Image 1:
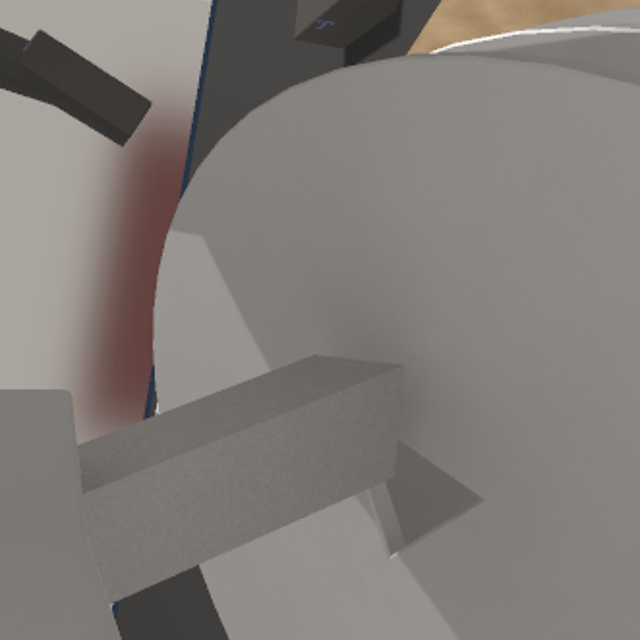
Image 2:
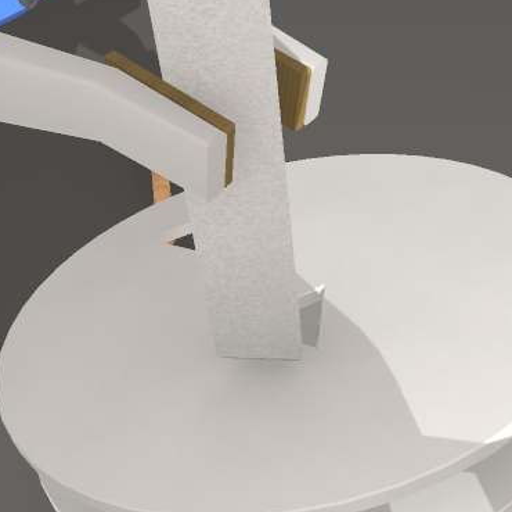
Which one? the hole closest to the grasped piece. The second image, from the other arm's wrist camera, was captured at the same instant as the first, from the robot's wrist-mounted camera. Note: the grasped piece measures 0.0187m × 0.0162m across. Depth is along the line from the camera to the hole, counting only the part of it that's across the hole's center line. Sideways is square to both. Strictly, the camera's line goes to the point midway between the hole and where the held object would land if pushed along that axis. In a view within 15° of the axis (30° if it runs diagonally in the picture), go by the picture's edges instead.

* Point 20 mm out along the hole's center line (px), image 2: (273, 241)
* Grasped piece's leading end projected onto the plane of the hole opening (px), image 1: (387, 390)
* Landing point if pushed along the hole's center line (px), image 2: (266, 354)
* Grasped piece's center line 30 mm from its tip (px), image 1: (178, 476)
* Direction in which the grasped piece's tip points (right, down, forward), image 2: [0.09, 0.79, 0.61]
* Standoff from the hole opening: 2.2 mm
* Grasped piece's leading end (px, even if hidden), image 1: (375, 395)
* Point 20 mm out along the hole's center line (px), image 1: (282, 538)
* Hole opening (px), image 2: (291, 317)
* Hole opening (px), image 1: (397, 483)

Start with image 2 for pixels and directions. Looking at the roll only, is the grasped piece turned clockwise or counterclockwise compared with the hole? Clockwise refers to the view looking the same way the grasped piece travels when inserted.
Counterclockwise

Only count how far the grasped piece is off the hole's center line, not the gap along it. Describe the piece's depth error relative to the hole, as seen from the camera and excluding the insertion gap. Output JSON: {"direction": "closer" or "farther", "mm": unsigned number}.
{"direction": "closer", "mm": 11.6}
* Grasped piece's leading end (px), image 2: (264, 346)
